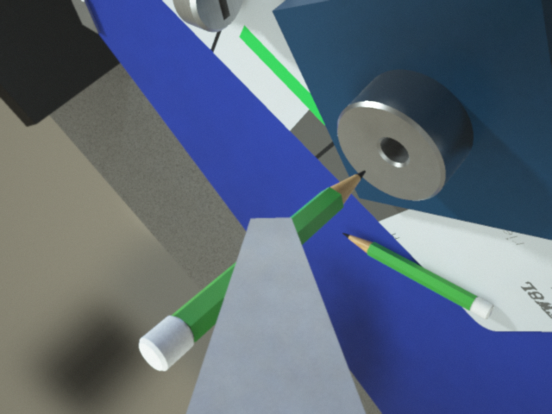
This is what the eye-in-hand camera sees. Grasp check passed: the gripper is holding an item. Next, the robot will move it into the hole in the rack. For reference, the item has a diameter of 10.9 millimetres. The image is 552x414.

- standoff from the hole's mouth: 16.8 mm
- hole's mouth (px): (392, 152)

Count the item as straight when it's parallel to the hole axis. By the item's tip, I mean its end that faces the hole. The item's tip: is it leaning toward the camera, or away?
away

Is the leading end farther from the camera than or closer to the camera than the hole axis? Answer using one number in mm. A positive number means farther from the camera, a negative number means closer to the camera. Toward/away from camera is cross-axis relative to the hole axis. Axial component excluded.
-0.6

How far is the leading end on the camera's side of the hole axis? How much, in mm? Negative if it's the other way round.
0.6
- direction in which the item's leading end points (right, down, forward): [0.61, -0.47, 0.64]
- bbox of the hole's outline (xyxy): [378, 139, 407, 165]
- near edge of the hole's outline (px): (399, 144)
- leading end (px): (364, 171)

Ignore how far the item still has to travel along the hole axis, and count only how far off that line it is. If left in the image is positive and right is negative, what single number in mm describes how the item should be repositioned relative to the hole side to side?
-3.5 mm

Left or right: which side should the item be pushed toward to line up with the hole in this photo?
right
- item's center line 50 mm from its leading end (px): (294, 232)
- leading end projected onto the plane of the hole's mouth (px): (387, 146)
